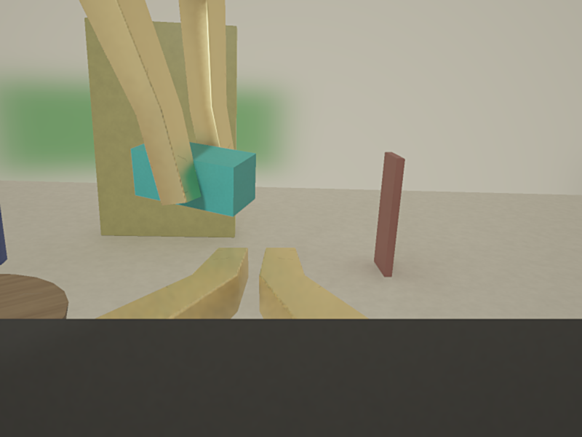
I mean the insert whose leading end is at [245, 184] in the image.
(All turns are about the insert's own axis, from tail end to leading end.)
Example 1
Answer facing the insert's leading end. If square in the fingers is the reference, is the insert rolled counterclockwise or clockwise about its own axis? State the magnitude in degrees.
8 degrees counterclockwise
